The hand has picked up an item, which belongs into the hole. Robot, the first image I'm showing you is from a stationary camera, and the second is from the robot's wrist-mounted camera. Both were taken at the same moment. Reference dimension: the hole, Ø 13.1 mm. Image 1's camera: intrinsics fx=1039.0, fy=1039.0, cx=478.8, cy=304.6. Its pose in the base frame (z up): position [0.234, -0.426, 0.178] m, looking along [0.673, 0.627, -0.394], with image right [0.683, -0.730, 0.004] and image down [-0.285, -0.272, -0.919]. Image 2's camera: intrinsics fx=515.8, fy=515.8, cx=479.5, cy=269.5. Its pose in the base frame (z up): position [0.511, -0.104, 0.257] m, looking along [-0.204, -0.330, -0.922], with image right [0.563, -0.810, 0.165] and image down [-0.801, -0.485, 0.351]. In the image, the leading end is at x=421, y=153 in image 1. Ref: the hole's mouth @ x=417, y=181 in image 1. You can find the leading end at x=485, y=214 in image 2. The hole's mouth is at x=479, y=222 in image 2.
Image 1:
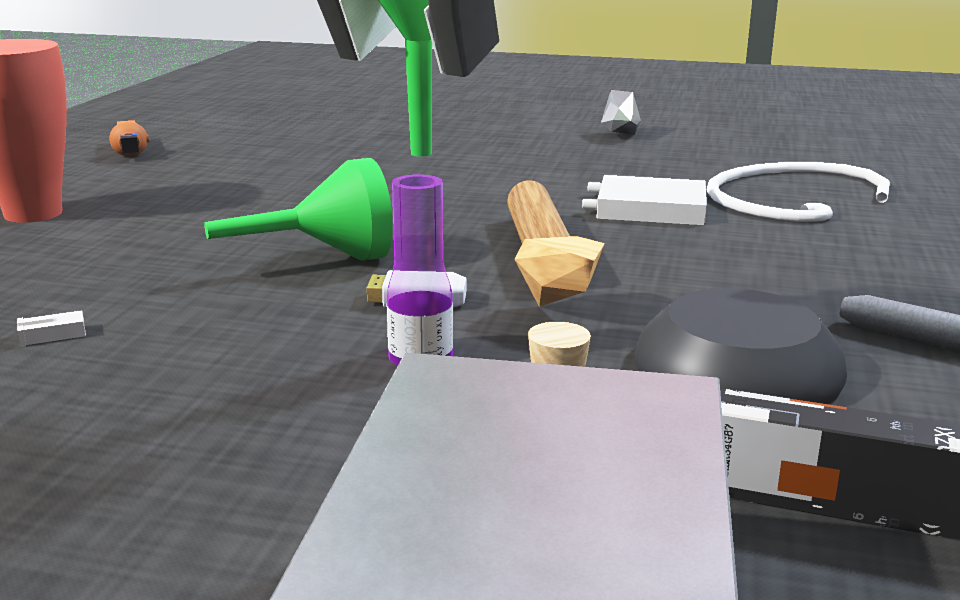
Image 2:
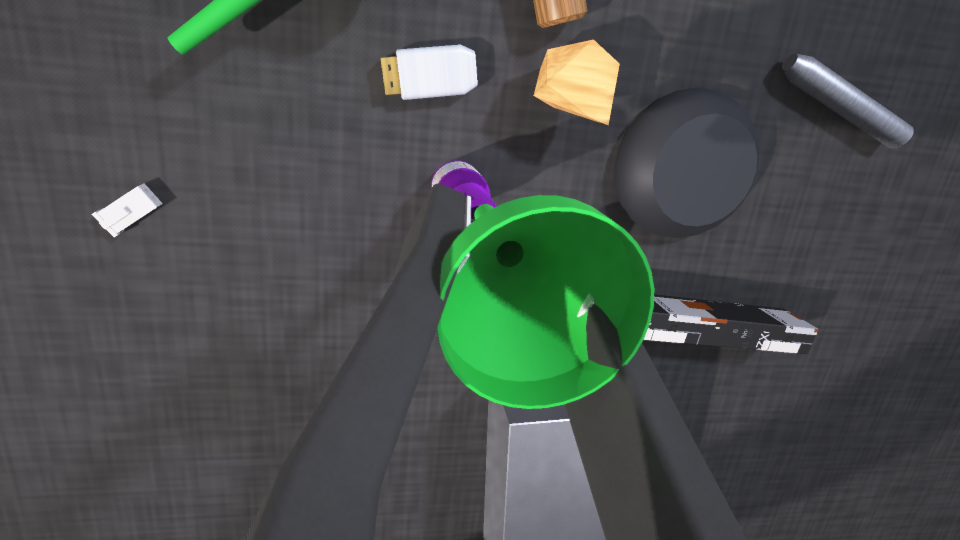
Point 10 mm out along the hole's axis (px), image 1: x=416, y=154
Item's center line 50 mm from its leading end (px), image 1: x=417, y=13
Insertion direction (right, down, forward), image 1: [0.00, 0.92, 0.39]
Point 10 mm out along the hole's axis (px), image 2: x=483, y=230
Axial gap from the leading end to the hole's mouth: 9.0 mm
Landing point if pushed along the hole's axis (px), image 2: x=480, y=208
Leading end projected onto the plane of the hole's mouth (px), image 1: x=421, y=177

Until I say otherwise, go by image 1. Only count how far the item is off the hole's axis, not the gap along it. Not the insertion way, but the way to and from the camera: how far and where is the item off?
5.3 mm too far from the camera

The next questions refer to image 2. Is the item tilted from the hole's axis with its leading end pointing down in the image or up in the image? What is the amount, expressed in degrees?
Up, 1.2°
